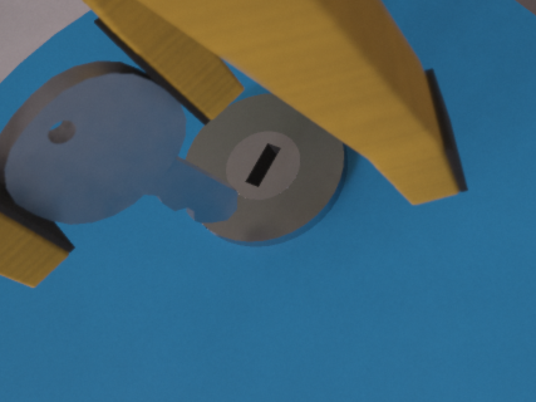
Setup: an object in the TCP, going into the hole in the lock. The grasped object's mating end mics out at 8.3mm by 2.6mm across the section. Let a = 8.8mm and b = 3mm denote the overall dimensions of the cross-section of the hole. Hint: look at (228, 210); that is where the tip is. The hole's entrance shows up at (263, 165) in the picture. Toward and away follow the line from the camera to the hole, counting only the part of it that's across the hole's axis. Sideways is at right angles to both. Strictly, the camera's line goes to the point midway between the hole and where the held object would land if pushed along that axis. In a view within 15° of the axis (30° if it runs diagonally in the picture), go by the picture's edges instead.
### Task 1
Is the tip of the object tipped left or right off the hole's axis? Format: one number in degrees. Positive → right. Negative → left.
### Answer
12.3
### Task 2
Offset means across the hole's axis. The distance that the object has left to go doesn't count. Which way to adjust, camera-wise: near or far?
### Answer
Far.
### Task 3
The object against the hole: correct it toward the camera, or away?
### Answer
away
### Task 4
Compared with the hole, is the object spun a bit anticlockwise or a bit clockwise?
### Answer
clockwise
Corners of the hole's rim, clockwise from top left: (267, 143), (281, 148), (258, 187), (245, 182)
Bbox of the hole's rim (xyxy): [245, 143, 281, 187]
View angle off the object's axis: 40.4°
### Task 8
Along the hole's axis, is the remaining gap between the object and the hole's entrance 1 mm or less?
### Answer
No
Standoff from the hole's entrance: 6.7 mm
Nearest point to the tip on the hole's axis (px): (250, 150)
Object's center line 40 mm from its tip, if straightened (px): (124, 107)
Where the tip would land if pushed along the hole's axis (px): (241, 224)
